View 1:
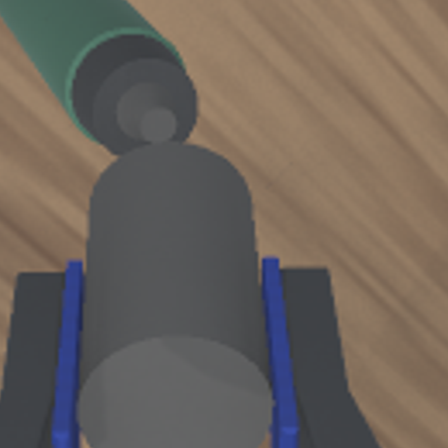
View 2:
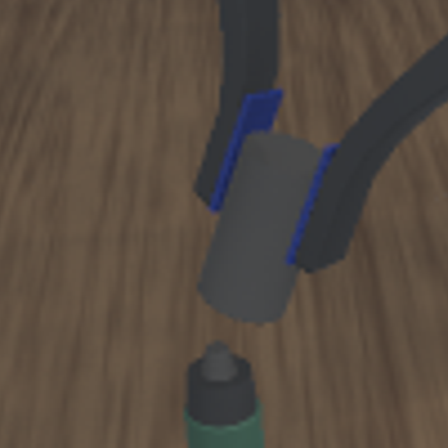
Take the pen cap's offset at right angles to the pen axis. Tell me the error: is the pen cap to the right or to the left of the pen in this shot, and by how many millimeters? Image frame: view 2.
To the right, 5.0 millimeters
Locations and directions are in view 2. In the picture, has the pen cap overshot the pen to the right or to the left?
It has overshot to the right.
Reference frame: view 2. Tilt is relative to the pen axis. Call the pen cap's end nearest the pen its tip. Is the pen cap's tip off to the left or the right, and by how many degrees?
The left, 20°
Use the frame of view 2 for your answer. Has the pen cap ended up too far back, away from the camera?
Yes
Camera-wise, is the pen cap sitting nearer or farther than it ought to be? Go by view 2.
farther
